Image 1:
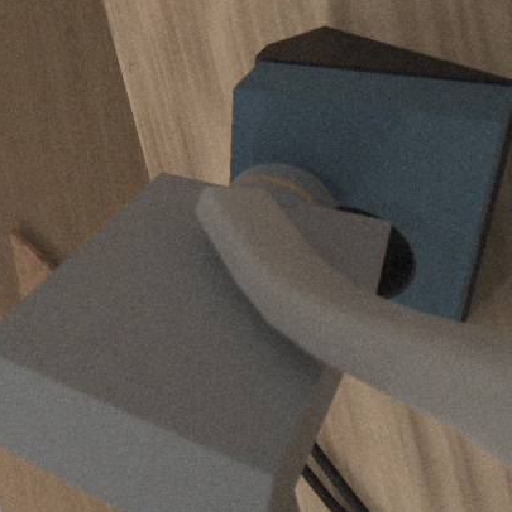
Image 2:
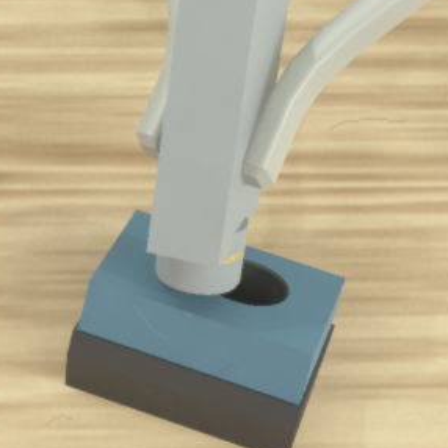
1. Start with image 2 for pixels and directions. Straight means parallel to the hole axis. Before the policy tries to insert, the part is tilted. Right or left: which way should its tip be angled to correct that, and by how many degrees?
Left, 6 degrees

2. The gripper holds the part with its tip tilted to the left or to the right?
The tip is tilted to the right.

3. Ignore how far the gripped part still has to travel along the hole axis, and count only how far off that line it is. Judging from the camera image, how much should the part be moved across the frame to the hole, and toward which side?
10 mm toward the right

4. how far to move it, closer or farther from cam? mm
farther, 10 mm

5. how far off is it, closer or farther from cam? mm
closer, 10 mm

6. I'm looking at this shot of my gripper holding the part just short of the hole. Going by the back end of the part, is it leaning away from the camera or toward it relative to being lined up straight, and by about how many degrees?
Away from the camera, 3°
